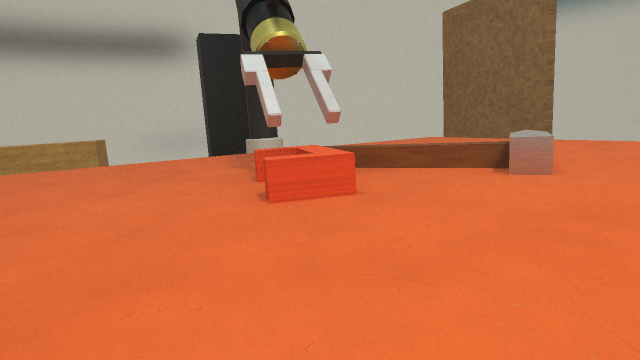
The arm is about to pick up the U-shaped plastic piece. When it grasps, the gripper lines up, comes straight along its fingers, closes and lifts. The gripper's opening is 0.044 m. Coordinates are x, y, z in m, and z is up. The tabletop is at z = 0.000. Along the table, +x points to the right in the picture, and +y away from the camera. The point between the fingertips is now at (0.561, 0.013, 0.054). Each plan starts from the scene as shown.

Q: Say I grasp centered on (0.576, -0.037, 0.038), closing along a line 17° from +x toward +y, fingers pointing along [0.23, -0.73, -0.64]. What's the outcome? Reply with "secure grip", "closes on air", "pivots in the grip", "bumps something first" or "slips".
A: closes on air

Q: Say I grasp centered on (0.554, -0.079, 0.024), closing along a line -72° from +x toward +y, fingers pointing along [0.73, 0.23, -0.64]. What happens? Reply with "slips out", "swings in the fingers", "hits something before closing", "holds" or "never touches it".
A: holds

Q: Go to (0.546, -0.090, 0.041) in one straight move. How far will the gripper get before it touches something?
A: All the way

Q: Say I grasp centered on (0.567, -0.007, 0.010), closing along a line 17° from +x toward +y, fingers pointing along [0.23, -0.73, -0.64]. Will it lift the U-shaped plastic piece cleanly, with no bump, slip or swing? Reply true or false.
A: false

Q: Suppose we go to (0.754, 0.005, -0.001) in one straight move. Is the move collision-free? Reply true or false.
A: false

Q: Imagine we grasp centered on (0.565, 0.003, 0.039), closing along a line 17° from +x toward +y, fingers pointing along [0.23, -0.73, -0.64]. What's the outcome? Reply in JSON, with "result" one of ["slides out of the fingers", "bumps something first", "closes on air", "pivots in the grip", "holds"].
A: {"result": "closes on air"}

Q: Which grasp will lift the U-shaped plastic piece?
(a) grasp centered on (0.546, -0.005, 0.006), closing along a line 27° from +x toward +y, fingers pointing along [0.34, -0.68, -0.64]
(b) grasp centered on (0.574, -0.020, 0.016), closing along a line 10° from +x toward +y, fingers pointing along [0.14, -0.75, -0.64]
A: (b)

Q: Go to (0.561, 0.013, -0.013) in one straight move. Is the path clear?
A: No

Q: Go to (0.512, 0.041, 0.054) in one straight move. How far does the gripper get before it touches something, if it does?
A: All the way
